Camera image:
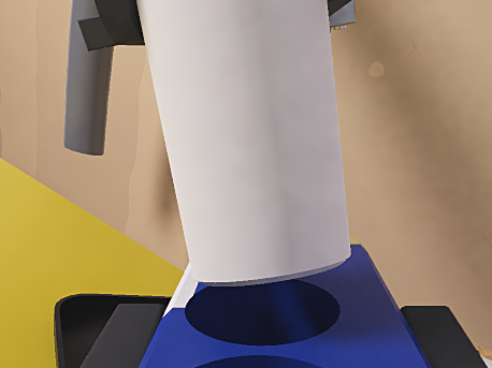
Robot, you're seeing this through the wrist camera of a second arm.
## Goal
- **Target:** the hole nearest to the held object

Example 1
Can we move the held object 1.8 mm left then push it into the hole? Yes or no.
No. Tilt the held object's back end 9° right and 13° towards the camera, pivoting on its tip. Then make that move, and guide it straight in.
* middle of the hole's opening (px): [262, 305]
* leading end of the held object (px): [272, 270]
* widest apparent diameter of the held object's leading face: 142 px
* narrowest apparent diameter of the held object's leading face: 21 px
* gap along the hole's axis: 6.9 mm
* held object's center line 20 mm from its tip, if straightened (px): [273, 148]
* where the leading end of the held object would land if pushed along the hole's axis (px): [272, 304]
